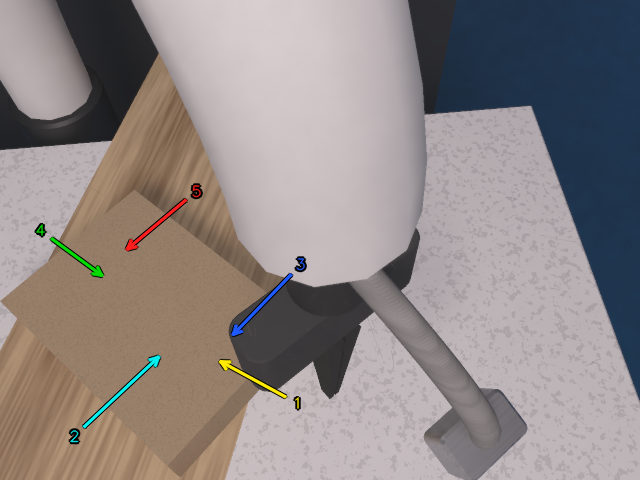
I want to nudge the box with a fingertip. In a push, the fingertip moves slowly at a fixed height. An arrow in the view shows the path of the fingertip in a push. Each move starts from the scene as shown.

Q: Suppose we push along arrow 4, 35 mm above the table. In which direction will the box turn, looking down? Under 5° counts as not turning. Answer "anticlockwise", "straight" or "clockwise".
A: straight

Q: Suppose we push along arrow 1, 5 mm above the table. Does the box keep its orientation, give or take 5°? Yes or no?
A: Yes

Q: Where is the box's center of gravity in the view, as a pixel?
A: [155, 321]
